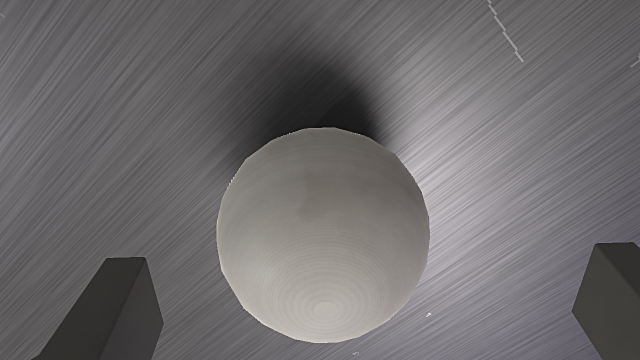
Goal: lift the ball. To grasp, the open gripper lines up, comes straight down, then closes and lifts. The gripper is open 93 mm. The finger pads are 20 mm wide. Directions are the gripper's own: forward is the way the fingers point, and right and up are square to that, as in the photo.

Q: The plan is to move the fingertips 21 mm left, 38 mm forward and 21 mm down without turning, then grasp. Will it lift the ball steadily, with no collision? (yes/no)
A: yes

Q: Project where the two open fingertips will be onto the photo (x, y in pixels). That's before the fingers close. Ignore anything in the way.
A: [135, 256] and [436, 247]
